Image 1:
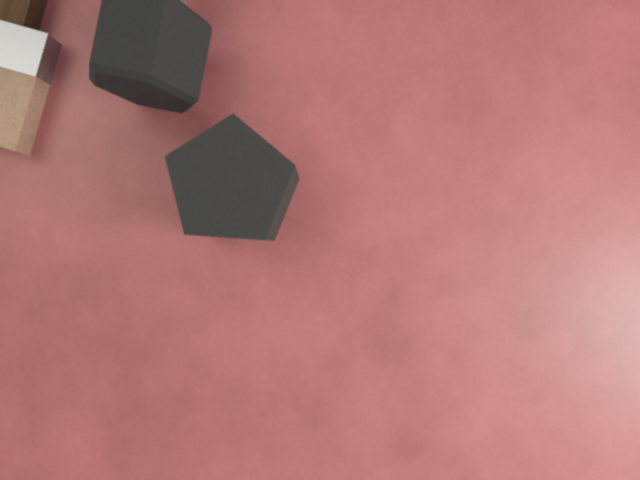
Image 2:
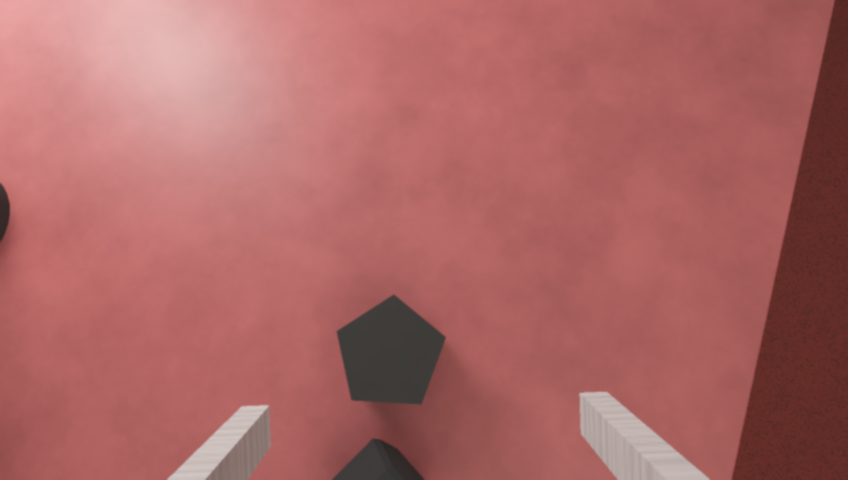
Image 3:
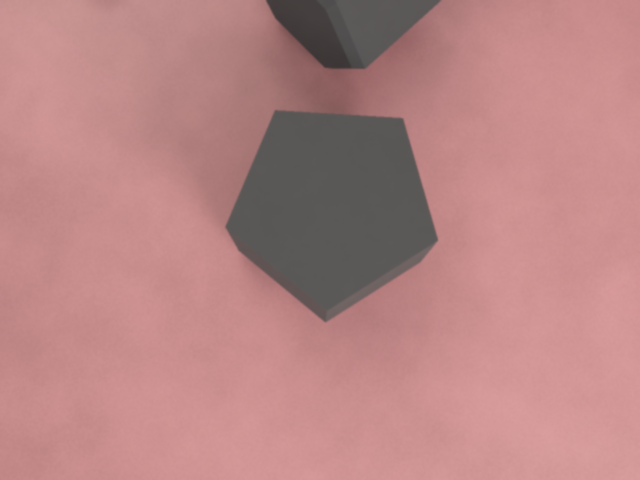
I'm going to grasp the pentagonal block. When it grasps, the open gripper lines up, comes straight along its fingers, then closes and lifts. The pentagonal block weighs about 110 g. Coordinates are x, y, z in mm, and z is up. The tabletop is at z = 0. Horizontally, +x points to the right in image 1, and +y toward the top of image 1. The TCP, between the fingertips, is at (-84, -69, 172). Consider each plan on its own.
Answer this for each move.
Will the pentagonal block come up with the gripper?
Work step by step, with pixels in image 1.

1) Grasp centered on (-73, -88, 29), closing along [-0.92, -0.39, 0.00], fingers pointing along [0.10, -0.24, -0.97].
Open fingertips: (123, 250) and (284, 181)
Their height above the table: 29 mm
Way in: a finger hits the pentagonal block at (278, 160).
Answer: No.

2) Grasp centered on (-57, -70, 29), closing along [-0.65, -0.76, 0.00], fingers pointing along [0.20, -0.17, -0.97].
Open fingertips: (177, 247) and (290, 114)
Their height above the table: 29 mm
Way in: clear.
The fingers overlap it by 16 mm from their tips.
Width at the pads: 62 mm
Once gripped, the pads press on it head-on.
Weight: about 110 g
Center of mass: (237, 187)
The pads can hold that.
Answer: Yes.

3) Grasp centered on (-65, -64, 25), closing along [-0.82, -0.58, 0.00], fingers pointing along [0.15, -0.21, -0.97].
Open fingertips: (150, 220) and (290, 122)
Their height above the table: 25 mm
Way in: clear.
The fingers overlap it by 21 mm from their tips.
Width at the pads: 54 mm
Once gripped, the pads press on it about 20° from head-on.
Weight: about 110 g
Center of mass: (237, 187)
The pads can hold that.
Answer: Yes.

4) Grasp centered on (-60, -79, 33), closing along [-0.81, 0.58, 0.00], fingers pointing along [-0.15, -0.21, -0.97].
Open fingertips: (154, 145) and (298, 248)
Their height above the table: 33 mm
Way in: clear.
The fingers overlap it by 13 mm from their tips.
Width at the pads: 65 mm
Once gripped, the pads press on it head-on.
Weight: about 110 g
Center of mass: (237, 187)
The pads can hold that.
Answer: Yes.

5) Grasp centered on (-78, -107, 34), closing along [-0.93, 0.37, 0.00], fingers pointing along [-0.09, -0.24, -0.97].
Open fingertips: (108, 217) and (274, 282)
Their height above the table: 34 mm
Way in: clear.
The fingers overlap it by 11 mm from their tips.
They only catch its edge, so the first finger pushes it aside.
Answer: No.
